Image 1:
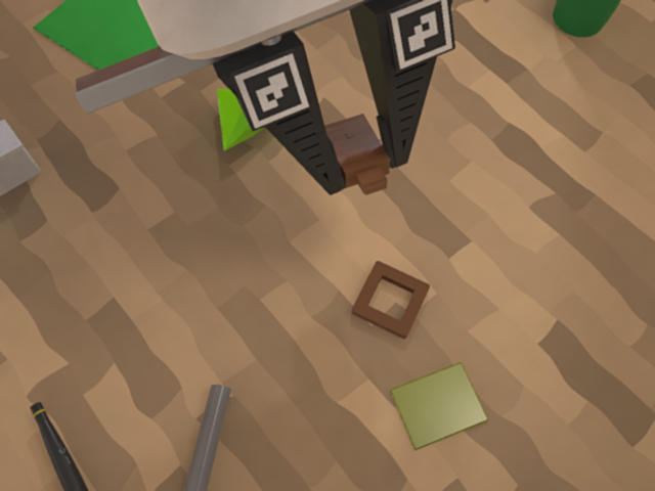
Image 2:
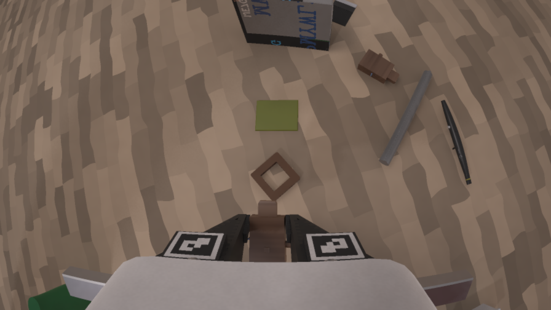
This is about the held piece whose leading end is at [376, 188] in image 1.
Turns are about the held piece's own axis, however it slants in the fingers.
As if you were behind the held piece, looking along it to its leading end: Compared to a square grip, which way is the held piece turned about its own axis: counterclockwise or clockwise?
counterclockwise
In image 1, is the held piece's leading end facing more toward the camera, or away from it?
toward
